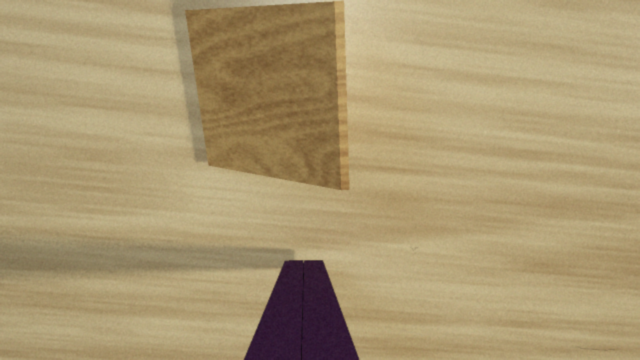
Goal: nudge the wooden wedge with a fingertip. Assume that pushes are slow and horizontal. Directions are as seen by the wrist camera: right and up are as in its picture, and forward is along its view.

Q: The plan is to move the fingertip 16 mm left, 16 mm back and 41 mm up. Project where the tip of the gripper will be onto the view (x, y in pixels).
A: (243, 133)

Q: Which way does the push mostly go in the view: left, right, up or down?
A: up

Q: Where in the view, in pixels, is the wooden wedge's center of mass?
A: (286, 92)

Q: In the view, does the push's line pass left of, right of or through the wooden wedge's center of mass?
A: Left of it

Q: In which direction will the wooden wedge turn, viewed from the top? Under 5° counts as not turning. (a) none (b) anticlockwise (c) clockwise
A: c
